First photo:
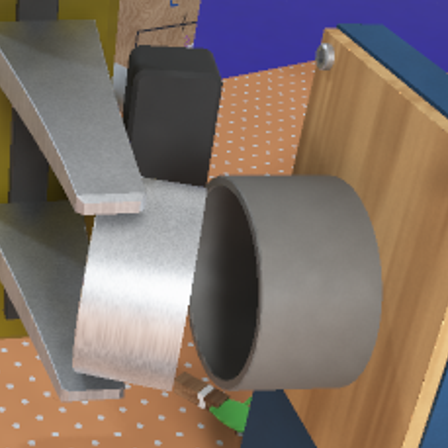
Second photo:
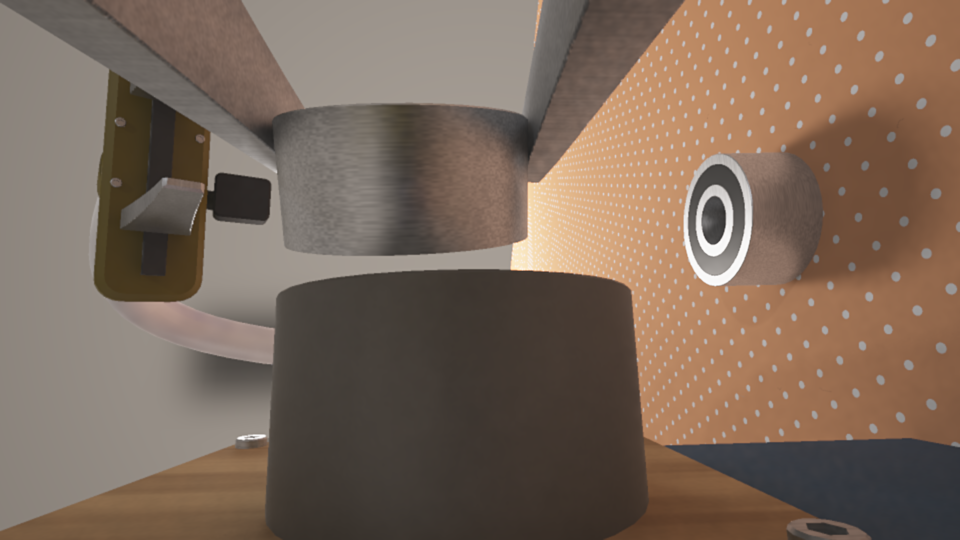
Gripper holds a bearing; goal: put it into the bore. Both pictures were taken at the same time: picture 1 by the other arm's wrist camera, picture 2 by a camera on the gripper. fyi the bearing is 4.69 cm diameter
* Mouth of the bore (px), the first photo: [219, 282]
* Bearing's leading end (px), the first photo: [188, 289]
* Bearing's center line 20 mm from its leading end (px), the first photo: [101, 273]
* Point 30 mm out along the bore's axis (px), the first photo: [101, 284]
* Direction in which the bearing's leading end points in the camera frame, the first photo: [0.96, 0.17, -0.21]
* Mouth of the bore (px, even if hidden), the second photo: [457, 299]
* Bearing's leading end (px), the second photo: [410, 237]
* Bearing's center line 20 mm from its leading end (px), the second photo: [405, 134]
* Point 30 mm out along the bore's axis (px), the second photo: [454, 124]
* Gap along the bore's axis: 14.7 mm
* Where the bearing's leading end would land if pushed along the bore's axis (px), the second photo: [410, 310]
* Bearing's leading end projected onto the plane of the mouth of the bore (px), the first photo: [250, 288]
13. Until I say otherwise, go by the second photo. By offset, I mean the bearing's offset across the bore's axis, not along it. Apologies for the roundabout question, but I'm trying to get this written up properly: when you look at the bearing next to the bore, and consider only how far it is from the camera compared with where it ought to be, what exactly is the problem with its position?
It's too far from the camera
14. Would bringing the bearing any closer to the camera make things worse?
No
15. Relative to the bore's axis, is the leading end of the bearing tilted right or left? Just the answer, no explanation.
Right
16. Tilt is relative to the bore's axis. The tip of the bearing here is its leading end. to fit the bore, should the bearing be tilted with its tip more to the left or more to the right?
left
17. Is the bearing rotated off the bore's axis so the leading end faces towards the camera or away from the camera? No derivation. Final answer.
Away
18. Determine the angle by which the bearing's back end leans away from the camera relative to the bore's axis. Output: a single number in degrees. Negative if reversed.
-21
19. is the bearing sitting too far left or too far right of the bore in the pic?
too far left
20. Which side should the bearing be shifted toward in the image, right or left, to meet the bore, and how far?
Right, 8.2 mm
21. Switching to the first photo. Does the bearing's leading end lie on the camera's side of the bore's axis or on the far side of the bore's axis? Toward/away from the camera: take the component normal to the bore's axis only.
Camera's side
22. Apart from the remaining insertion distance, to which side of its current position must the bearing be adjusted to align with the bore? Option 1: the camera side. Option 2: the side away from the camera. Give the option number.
2
